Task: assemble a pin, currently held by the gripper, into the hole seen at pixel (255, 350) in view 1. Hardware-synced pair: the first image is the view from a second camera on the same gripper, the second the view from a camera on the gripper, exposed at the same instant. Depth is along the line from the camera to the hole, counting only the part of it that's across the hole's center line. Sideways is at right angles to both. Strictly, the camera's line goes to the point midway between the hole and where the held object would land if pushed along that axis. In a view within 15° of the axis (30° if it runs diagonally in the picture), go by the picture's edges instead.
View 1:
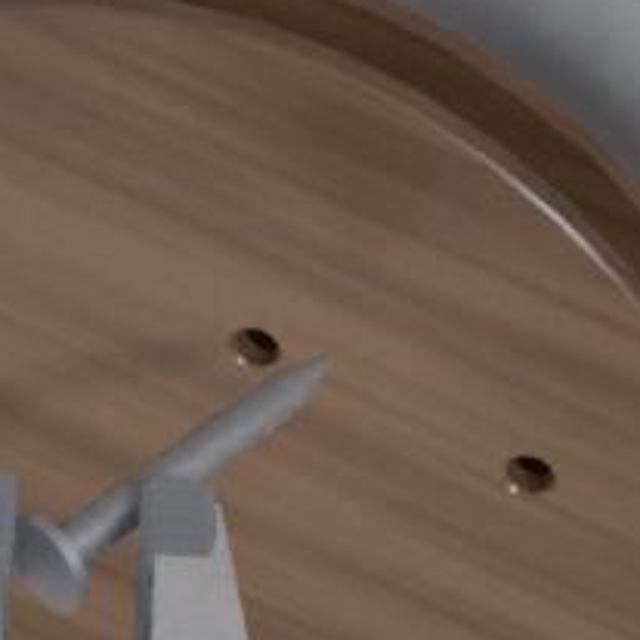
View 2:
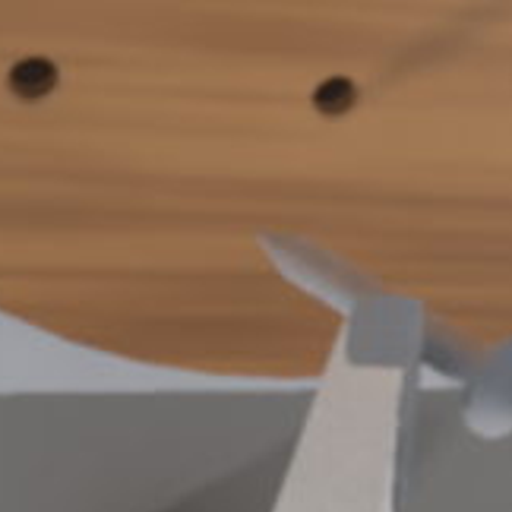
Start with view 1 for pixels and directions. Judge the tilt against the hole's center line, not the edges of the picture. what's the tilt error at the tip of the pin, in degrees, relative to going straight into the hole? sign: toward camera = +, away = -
+12°
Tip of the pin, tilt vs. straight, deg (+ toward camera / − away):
12°
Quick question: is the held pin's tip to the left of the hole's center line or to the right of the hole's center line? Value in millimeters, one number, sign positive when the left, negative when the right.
-6
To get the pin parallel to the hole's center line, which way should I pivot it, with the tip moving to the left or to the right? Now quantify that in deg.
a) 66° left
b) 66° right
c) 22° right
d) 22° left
d
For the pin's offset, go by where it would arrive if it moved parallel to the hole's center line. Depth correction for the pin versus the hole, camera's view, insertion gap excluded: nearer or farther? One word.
farther
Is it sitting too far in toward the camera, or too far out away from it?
Too far in toward the camera
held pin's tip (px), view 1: (332, 357)
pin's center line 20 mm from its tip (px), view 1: (170, 473)
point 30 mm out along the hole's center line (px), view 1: (139, 562)
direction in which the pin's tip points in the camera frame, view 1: [0.69, -0.39, 0.61]
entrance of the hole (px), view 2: (336, 98)
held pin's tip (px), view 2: (258, 233)
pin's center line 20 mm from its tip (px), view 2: (397, 319)
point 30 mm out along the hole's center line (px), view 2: (422, 275)
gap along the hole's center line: 8 mm
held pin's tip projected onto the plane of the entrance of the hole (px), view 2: (240, 187)
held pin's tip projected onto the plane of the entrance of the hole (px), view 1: (357, 305)
